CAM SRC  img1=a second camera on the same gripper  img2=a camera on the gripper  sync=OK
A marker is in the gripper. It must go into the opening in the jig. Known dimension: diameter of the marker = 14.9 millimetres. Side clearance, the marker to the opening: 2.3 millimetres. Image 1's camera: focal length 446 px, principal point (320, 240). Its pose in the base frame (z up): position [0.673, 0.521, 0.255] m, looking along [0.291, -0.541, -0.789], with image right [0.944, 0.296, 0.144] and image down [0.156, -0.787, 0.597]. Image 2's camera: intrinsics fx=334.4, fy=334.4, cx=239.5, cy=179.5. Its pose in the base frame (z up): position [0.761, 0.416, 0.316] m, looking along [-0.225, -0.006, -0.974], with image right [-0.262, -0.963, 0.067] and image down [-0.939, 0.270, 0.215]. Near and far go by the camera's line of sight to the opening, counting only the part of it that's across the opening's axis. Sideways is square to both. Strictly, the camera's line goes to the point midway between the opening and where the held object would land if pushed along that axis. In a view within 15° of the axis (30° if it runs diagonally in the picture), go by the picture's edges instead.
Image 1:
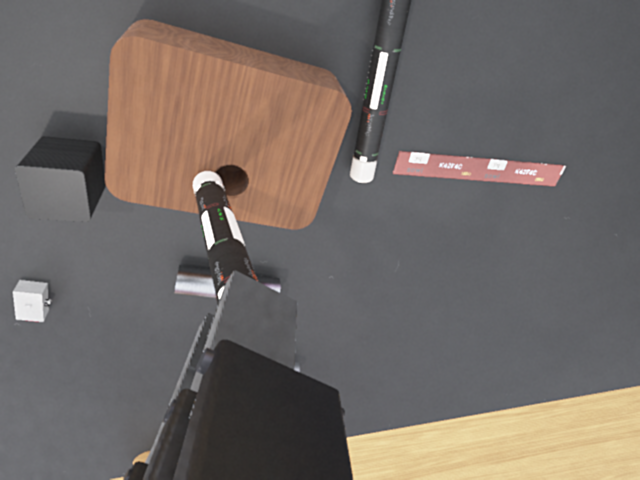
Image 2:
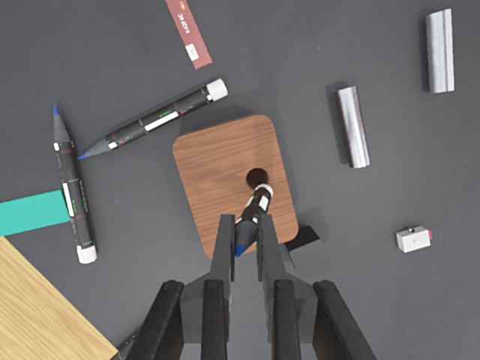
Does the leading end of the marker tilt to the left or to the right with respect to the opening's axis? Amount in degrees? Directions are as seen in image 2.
right, 9°
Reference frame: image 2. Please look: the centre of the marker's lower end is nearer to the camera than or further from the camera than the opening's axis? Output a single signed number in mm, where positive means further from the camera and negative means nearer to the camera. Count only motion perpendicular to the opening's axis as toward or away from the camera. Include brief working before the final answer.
Image 2: leading end at (263, 192), opening at (257, 178)
Image 1: leading end at (207, 184), opening at (231, 181)
Let g be the gap along the axis, d the offset away from image 2's camera, and s the offset to the right in image 2
s ≈ -0.8 mm
In image 2 it looks 12.9 mm out along the axis: 0.24 g + 0.97 d + 0.01 s = 12.9
In image 1 it looks 1.9 mm out along the axis: 0.49 g + 0.06 d + 0.87 s = 1.9
Solving: g = 3.8 mm, d = 12.4 mm
=> 12.4
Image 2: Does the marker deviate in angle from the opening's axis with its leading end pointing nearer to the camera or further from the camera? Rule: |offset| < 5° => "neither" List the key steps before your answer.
Leading end at (263, 192)
50 mm back along its center line: (258, 205)
If it were straight, that would be at (273, 210)
The difference has a component of 10.7 px nearer to the camera
At about 1.34 px/mm, that's 10.7 / 1.34 = 8.0 mm
Its tail end leans asin(8.0 / 50) = 9° that way, so its leading end points further from the camera
=> further
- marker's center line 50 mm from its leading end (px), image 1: (218, 223)
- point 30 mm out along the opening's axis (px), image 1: (230, 211)
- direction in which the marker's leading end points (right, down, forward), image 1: [-0.31, -0.45, 0.84]
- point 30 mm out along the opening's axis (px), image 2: (261, 187)
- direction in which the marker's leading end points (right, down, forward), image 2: [0.15, -0.15, 0.98]
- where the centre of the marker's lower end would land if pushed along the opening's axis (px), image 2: (263, 191)
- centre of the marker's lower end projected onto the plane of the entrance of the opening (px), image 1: (207, 180)
